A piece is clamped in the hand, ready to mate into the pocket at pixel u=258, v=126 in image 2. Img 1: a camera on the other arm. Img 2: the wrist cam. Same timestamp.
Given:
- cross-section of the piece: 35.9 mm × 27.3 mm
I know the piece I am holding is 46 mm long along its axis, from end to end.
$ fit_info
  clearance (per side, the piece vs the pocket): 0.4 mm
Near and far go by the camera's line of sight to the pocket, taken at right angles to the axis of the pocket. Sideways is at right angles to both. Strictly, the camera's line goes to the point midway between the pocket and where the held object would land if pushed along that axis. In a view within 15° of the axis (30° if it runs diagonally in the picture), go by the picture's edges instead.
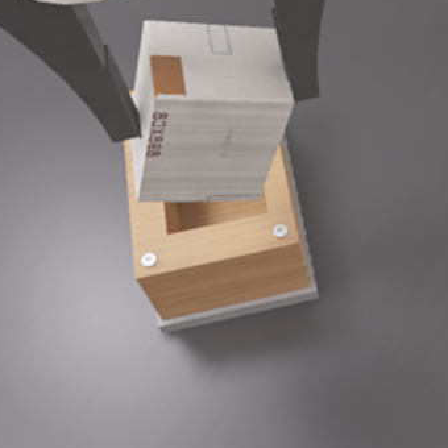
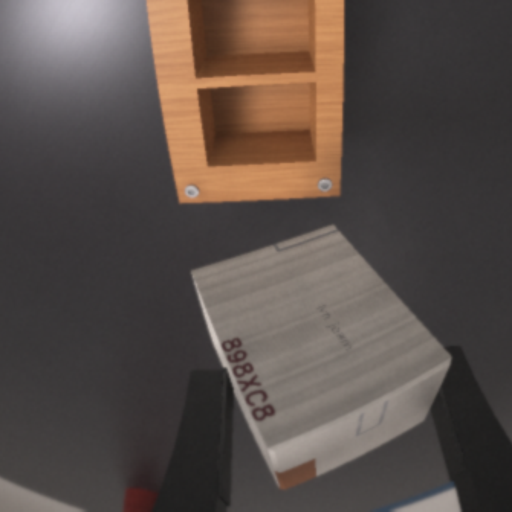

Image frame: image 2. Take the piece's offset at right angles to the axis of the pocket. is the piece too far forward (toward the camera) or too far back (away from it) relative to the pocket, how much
too far back, 21.7 mm

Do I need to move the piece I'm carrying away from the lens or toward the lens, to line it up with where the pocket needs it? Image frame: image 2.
I need to move it toward the lens.

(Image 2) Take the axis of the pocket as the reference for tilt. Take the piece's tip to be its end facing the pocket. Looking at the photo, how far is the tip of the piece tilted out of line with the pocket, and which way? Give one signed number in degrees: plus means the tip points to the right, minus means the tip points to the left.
-22°

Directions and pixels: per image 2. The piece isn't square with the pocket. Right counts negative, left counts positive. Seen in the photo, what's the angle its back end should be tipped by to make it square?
22°

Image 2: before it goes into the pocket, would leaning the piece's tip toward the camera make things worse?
no

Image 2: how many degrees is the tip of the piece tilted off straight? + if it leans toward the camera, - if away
-2°

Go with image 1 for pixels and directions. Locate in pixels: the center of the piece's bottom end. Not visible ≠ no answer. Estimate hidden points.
[193, 165]

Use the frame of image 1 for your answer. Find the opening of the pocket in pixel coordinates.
[213, 191]

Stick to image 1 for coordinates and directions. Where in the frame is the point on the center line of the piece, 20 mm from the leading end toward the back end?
[204, 123]

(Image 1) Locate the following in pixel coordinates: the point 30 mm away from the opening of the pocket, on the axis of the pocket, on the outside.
[193, 143]

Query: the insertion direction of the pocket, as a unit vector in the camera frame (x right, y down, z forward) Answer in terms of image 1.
[0.05, 0.54, 0.84]

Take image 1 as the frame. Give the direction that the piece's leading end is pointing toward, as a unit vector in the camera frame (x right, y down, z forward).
[-0.31, 0.58, 0.75]

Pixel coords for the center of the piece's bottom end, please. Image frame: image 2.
[268, 284]

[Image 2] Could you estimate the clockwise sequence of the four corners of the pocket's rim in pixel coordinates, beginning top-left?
[196, 88], [316, 82], [316, 161], [207, 166]

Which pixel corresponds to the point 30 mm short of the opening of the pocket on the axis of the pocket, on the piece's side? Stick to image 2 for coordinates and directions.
[256, 176]

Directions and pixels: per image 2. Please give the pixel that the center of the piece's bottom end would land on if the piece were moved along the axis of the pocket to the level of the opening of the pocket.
[268, 183]

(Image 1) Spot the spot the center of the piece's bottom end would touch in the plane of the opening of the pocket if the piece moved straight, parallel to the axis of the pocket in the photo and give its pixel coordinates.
[225, 241]
